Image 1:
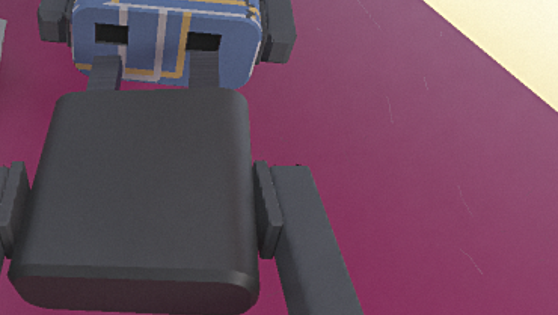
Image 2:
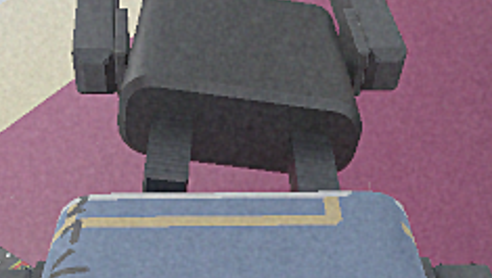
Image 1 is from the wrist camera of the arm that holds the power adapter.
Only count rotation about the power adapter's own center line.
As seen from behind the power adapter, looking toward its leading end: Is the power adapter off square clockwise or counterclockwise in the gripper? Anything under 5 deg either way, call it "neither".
Counterclockwise

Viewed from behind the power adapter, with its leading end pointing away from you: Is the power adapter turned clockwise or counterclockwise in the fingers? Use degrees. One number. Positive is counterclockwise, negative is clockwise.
7

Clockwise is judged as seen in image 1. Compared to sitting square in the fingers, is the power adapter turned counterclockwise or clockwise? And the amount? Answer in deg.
Counterclockwise, 7 deg
